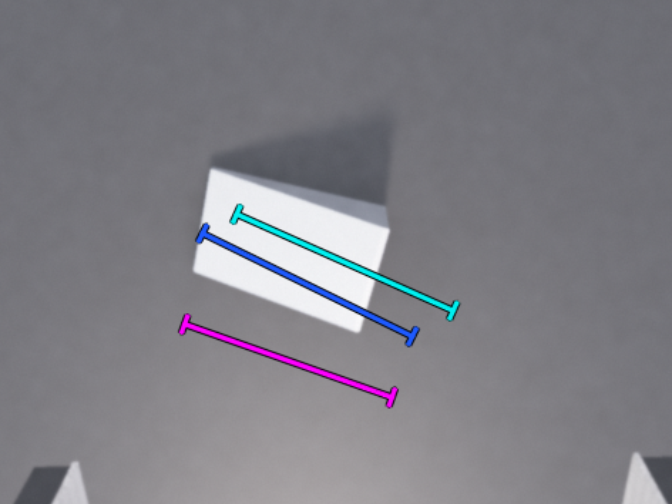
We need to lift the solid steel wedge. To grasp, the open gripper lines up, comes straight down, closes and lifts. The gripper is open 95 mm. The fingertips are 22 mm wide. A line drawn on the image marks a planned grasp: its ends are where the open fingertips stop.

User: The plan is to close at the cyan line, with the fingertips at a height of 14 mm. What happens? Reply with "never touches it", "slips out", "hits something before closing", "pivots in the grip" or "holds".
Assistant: slips out
